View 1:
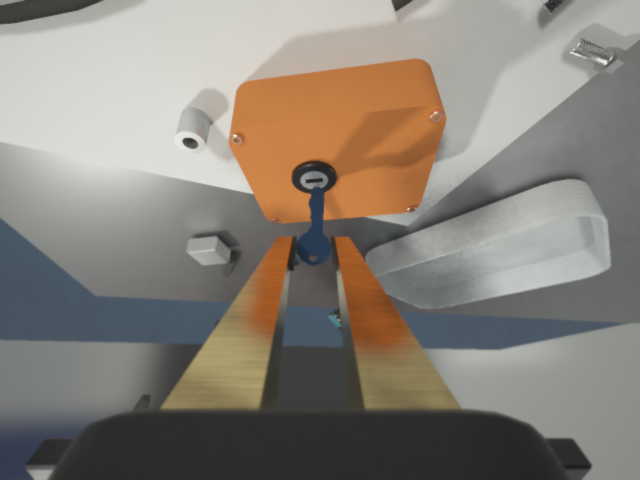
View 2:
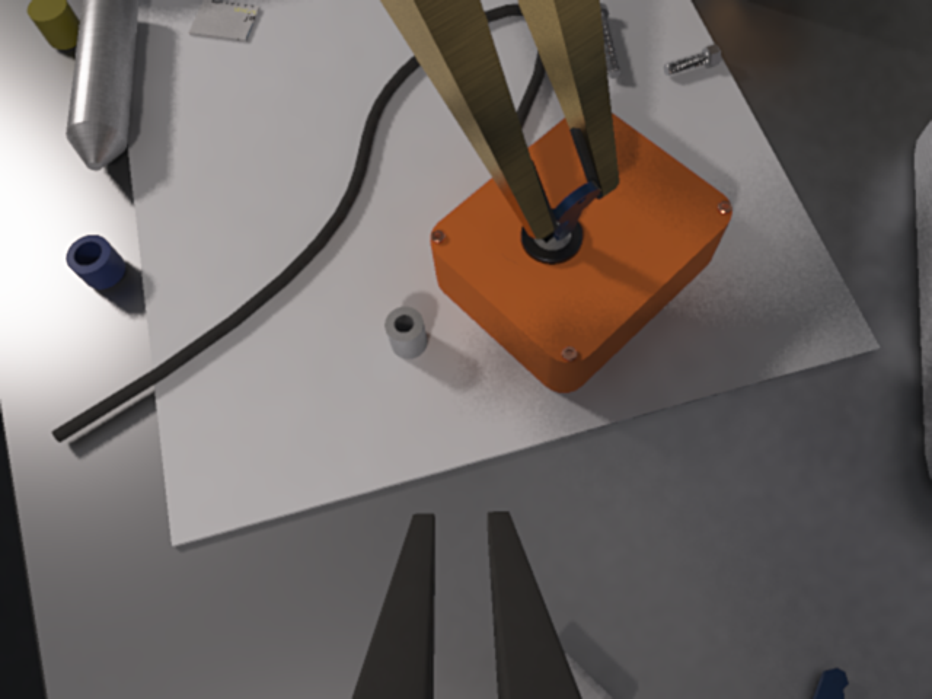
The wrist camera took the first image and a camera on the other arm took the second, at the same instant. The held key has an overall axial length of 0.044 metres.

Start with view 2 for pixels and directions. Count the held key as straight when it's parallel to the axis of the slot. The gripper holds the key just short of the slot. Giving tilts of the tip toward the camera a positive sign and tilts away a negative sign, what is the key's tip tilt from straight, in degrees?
-12.1°
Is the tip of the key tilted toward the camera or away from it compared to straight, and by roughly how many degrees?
Away from the camera, 12.1°
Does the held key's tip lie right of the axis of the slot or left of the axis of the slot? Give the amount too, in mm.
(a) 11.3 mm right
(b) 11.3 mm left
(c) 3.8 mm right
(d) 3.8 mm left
c
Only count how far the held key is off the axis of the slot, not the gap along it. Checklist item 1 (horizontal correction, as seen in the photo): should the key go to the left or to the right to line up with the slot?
Left
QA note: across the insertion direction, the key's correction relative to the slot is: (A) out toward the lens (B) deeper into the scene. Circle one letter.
B
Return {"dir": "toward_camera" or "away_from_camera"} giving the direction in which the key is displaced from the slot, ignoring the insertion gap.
{"dir": "toward_camera"}
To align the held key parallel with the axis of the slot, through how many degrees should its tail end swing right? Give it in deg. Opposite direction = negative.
-5.9
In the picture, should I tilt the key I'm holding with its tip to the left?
No
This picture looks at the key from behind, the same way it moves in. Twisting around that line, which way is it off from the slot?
Clockwise.
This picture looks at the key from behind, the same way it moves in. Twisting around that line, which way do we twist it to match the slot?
Counterclockwise.
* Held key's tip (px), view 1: (316, 187)
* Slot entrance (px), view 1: (314, 180)
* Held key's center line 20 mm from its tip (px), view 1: (315, 221)
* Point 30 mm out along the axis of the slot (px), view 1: (315, 227)
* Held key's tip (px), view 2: (561, 236)
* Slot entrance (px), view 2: (551, 233)
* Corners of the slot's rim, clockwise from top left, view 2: (540, 238), (557, 223), (563, 228), (546, 243)
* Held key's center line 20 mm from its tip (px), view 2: (569, 218)
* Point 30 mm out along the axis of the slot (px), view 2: (556, 189)
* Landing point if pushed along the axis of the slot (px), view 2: (561, 238)
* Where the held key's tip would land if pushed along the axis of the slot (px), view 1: (316, 185)
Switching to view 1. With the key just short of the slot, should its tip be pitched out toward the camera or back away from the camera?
Back away from the camera
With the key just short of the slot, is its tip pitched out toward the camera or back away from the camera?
Out toward the camera
